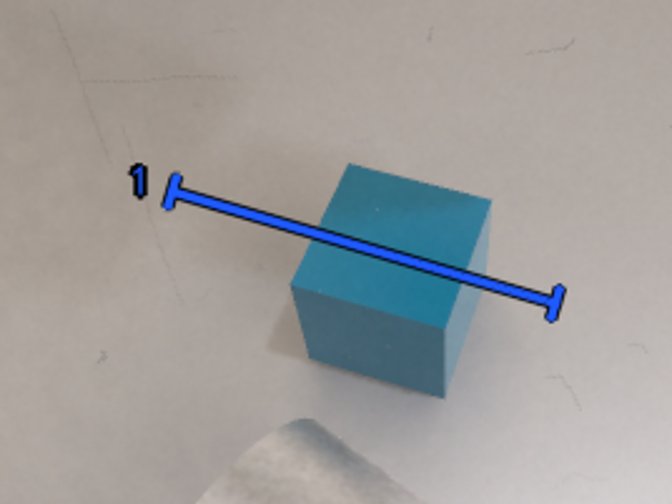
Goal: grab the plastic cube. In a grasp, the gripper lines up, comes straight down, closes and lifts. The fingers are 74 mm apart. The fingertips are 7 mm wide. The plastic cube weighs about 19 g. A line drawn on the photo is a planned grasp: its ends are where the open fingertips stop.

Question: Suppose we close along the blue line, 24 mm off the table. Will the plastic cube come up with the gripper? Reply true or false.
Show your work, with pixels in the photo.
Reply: Open fingertips: [172, 191] and [555, 303]
Way in: clear.
The fingers overlap it by 4 mm from their tips.
Width at the pads: 27 mm
Once gripped, the pads press on it head-on.
Weight: about 19 g
Center of mass: [396, 282], 1 mm horizontally from the middle of where it's gripped
The pads can hold that.
Answer: true
